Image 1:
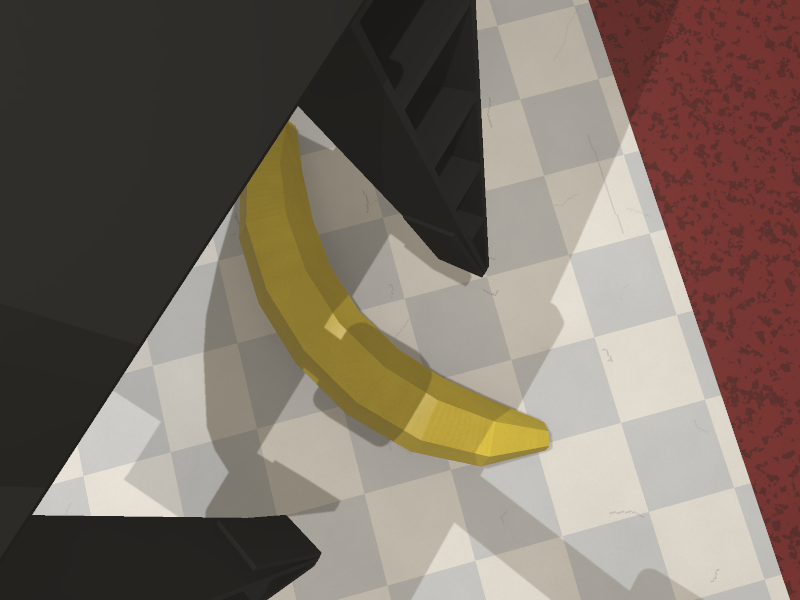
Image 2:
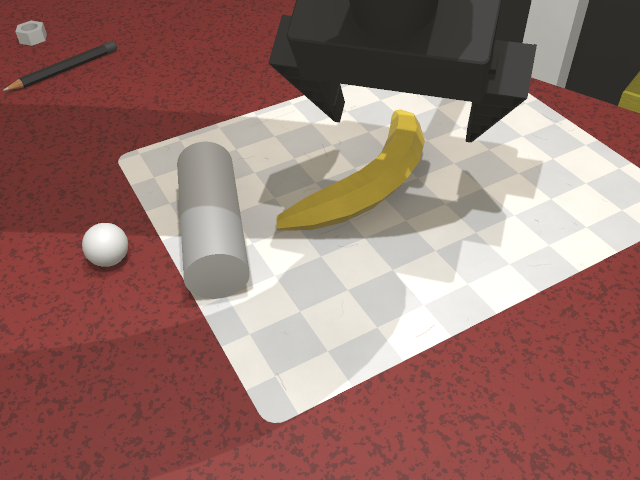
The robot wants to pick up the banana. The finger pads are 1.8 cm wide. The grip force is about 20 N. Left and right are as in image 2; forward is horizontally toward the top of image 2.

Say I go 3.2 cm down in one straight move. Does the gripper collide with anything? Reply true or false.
false
